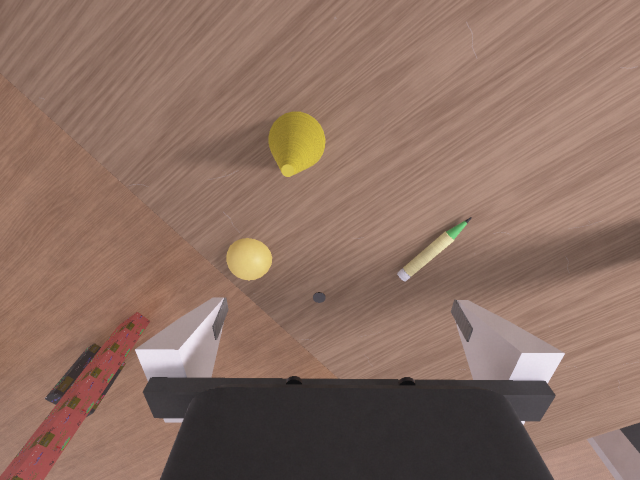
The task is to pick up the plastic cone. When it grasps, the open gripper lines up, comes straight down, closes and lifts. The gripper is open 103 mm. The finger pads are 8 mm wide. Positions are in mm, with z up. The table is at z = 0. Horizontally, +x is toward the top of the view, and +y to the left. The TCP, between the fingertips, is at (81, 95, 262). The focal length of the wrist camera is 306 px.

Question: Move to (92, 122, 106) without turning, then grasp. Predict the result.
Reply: A finger catches its edge, and pushes it aside.

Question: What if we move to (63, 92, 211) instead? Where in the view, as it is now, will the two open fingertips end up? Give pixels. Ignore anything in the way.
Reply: (257, 271) and (420, 272)

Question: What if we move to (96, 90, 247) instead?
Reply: (242, 259) and (457, 261)

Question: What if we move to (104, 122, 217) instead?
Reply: (194, 216) and (381, 218)

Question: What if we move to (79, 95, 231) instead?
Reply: (244, 269) and (430, 270)

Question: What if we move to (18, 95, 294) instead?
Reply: (229, 452) and (448, 454)

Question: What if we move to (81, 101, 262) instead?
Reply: (215, 303) and (439, 305)

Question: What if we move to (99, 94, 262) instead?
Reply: (223, 271) and (462, 274)

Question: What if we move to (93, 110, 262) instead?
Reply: (189, 282) and (424, 284)
